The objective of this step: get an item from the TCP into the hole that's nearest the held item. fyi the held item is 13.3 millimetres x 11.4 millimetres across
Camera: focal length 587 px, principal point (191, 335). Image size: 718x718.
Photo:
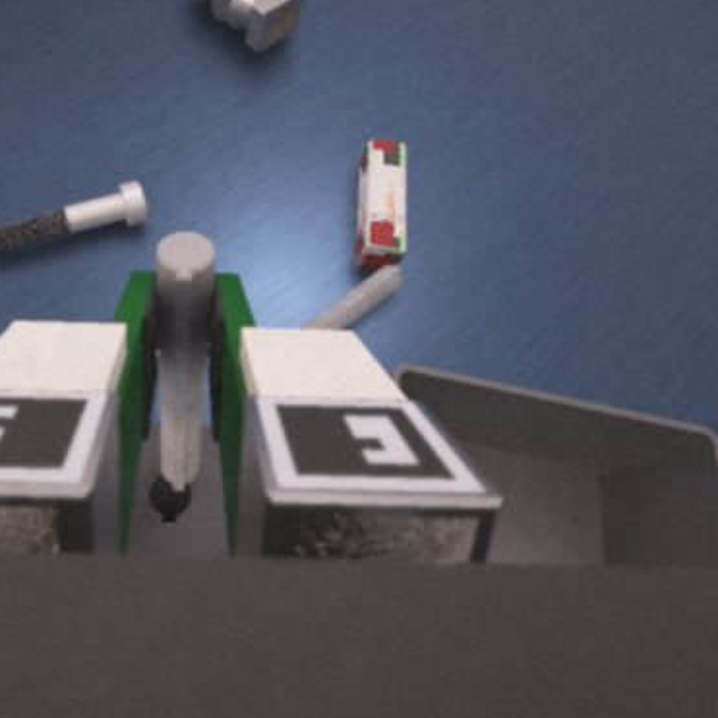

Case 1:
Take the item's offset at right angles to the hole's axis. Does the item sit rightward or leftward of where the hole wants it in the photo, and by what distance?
Rightward, 2.2 mm
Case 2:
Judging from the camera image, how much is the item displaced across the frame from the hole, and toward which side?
2.2 mm toward the right
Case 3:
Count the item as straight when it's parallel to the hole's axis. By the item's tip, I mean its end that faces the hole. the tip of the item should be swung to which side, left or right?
left
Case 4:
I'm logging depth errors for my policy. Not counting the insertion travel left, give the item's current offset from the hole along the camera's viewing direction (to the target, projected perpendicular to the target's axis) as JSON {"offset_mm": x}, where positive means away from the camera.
{"offset_mm": 8.5}
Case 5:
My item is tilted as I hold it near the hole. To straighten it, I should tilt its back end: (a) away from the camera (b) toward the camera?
b
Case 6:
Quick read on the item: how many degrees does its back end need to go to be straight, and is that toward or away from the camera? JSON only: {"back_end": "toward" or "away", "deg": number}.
{"back_end": "toward", "deg": 5}
